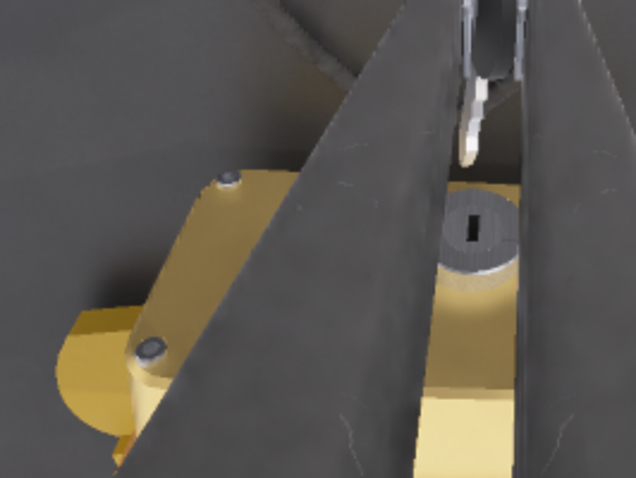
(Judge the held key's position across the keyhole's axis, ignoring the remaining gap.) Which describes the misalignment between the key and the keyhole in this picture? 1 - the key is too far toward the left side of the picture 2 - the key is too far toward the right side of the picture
1
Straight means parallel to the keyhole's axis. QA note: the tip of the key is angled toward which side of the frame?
Left
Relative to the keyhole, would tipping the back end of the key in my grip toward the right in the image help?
No
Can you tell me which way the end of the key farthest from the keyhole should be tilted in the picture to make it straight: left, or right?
Left
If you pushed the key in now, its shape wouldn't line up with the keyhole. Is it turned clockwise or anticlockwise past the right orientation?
It's turned anticlockwise past it.
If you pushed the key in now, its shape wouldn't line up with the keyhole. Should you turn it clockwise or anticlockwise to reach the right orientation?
Turn it clockwise.
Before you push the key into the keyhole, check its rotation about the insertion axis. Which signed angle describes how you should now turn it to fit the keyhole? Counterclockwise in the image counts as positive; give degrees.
-16°
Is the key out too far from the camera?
No
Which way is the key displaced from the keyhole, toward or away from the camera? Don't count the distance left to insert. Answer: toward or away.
toward
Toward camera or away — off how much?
13 mm toward the camera.
